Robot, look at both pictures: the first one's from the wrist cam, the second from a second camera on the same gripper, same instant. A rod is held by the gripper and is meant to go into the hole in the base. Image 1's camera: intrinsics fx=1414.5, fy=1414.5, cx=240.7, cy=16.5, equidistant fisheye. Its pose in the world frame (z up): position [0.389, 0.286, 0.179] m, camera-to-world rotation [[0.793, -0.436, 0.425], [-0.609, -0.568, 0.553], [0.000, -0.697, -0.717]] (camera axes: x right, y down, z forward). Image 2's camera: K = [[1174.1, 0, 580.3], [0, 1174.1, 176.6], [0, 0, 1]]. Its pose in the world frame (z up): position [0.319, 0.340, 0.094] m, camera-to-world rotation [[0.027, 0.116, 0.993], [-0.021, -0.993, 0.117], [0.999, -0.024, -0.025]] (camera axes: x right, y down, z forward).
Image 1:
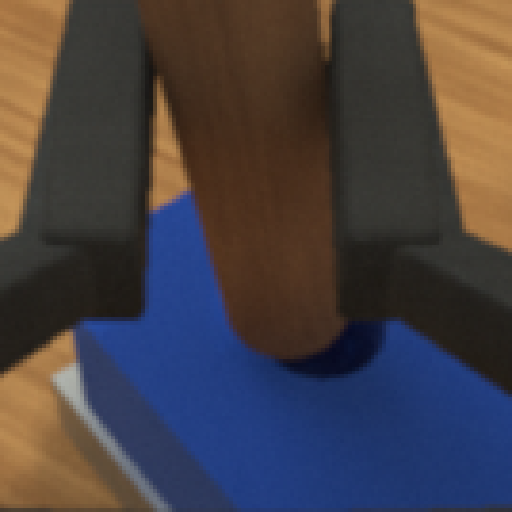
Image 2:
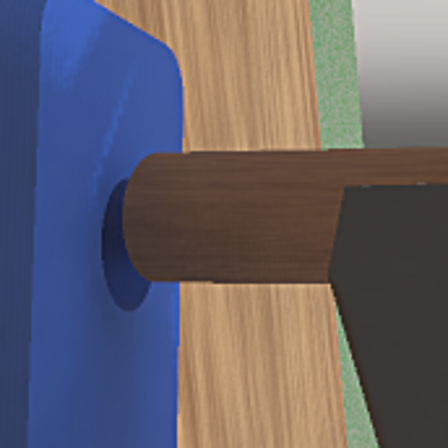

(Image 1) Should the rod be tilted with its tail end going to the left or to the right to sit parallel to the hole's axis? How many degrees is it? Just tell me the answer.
6 degrees right
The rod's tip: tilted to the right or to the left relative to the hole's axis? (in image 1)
Right
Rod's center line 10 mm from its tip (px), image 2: (244, 216)
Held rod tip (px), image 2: (159, 217)
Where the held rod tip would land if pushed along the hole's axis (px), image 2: (119, 218)
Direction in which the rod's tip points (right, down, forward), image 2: [-0.98, 0.01, 0.19]
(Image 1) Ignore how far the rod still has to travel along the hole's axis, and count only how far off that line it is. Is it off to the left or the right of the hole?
left
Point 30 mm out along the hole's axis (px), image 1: (336, 161)
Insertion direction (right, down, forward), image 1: [0.00, 0.70, 0.72]
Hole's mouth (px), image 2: (130, 244)
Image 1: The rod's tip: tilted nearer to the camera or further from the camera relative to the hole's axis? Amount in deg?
8 degrees further
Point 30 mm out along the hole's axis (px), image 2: (397, 238)
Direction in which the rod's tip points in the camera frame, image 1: [0.11, 0.60, 0.79]
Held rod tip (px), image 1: (288, 301)
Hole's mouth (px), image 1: (322, 323)
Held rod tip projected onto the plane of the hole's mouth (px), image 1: (287, 321)
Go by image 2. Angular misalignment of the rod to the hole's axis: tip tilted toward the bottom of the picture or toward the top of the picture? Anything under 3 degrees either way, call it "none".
none
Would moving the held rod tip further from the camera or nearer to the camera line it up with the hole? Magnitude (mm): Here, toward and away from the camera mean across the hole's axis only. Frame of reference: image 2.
3 mm further
